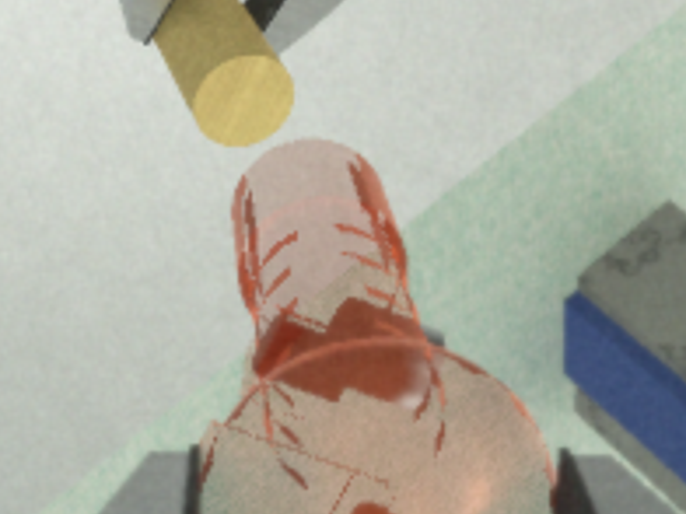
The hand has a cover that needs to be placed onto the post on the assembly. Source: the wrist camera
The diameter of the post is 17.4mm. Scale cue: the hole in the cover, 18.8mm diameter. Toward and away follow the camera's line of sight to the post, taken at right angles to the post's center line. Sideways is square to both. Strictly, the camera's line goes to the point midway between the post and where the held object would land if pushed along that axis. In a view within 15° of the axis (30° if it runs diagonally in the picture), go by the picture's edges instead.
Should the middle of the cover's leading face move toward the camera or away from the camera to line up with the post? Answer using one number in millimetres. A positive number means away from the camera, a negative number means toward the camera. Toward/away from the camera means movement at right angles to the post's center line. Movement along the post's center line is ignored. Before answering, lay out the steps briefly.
Leading end at [308, 208], post at [244, 102]
Gap along the axis ≈ 29.8 mm
Pushed straight on, it lands at [249, 109]
Its miss has a component of 8.4 px away from the camera
Scale that way ≈ 4.98 px/mm
Offset = 8.4 / 4.98 = 1.7 mm
Answer: -1.7
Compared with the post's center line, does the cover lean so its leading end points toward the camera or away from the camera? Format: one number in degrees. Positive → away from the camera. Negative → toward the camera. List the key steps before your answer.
Leading end at [308, 208]
50 mm back along its center line: [353, 403]
If it were straight, that would be at [450, 448]
The difference has a component of 74.6 px toward the camera
At about 5.94 px/mm, that's 74.6 / 5.94 = 12.6 mm
Its back end leans asin(12.6 / 50) = 15° that way, so its leading end points away from the camera
Answer: +15
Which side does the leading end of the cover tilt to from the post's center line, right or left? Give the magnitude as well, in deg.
8° right
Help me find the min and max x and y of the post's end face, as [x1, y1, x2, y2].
[193, 55, 294, 146]
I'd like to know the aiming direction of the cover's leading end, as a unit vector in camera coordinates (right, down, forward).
[-0.05, -0.34, 0.94]
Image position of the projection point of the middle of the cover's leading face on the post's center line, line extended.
[303, 201]
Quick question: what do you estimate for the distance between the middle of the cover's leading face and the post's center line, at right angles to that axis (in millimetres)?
1.7
